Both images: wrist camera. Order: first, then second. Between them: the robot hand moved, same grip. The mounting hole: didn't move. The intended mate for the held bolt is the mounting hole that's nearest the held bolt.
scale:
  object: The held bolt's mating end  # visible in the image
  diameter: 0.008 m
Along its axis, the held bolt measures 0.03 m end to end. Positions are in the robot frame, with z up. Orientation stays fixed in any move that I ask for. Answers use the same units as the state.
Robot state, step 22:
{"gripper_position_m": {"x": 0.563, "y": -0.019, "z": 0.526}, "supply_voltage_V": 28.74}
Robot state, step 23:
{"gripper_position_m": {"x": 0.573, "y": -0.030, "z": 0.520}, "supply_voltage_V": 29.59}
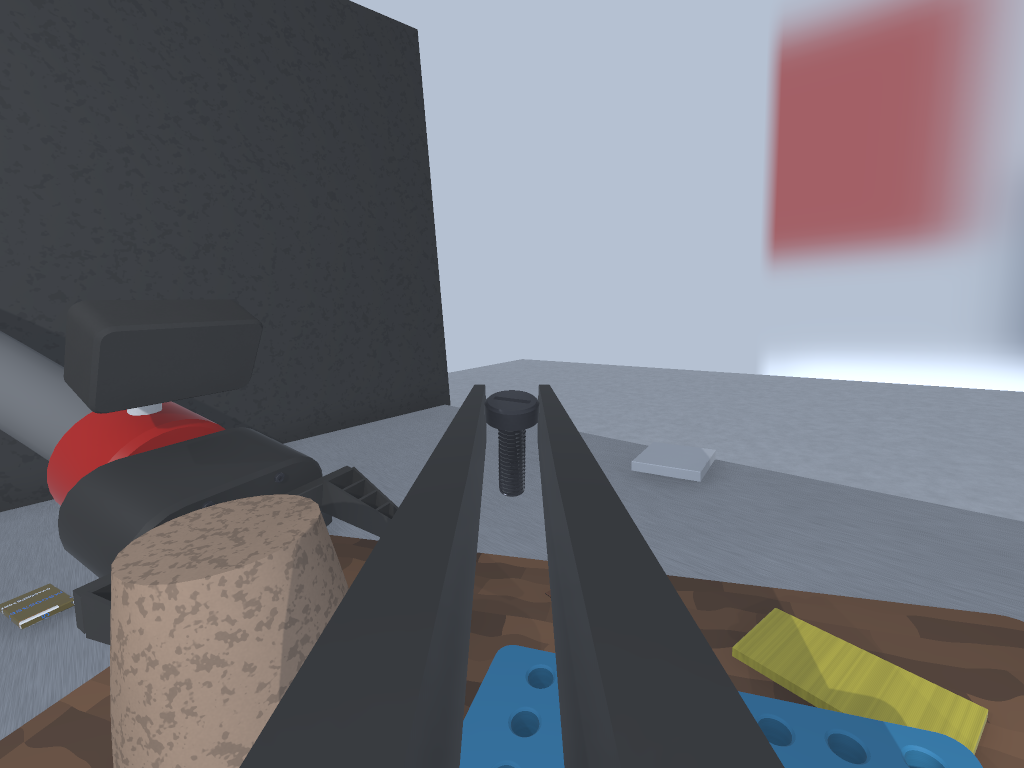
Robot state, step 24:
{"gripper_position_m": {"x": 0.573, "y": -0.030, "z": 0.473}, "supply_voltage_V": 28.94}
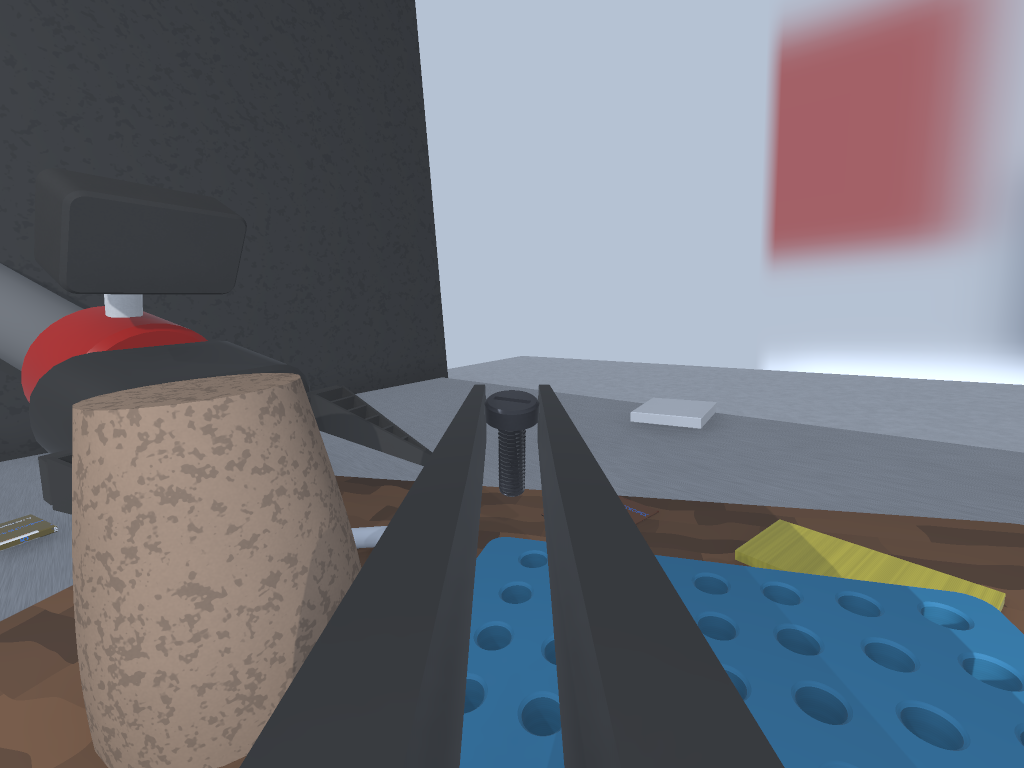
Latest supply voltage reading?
28.94 V

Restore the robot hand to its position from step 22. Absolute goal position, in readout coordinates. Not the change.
{"x": 0.563, "y": -0.019, "z": 0.526}
